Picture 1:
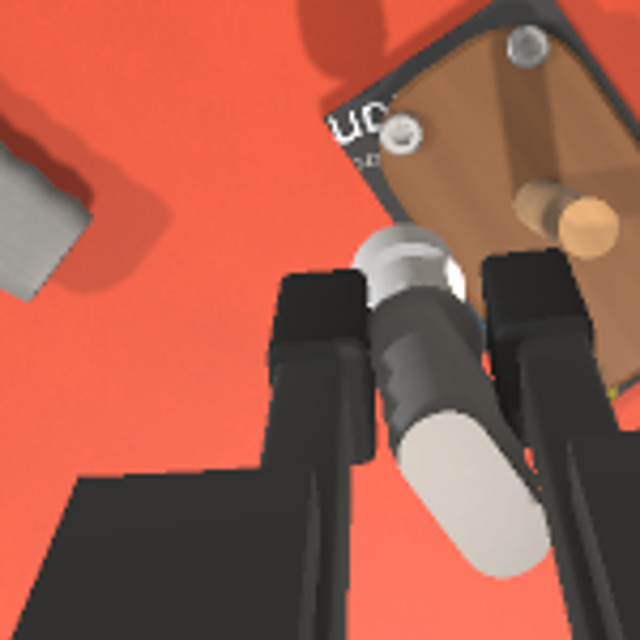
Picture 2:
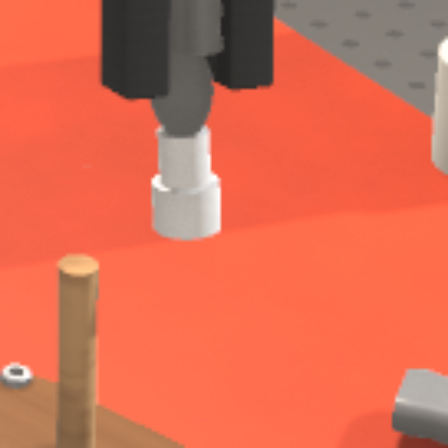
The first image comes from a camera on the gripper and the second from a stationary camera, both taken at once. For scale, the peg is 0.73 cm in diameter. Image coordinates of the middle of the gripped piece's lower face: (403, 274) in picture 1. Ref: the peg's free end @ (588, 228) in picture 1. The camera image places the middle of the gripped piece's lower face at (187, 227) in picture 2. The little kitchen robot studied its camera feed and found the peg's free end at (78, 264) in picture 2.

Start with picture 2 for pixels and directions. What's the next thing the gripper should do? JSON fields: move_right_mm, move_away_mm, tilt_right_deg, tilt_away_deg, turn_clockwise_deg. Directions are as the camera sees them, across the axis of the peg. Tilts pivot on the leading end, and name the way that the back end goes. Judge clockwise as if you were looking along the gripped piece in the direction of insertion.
{"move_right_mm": -19.5, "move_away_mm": -11.8, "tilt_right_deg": 4, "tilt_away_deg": -8, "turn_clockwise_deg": 0}
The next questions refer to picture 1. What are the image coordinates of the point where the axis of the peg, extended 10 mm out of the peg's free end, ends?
(603, 235)
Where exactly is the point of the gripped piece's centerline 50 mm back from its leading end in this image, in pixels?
(451, 420)
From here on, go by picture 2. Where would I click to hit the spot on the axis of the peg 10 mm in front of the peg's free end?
(78, 216)
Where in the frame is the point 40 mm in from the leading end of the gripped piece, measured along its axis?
(177, 19)
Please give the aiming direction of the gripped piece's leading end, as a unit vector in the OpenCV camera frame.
[0.09, 0.97, 0.22]
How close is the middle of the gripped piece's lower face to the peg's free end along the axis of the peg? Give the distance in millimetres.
2.0 mm
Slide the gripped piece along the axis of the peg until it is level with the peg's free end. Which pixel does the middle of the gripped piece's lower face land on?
(187, 237)
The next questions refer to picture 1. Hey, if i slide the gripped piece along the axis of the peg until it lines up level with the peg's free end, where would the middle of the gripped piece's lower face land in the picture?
(402, 272)
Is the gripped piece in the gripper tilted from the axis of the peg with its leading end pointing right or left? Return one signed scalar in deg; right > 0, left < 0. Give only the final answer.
-1
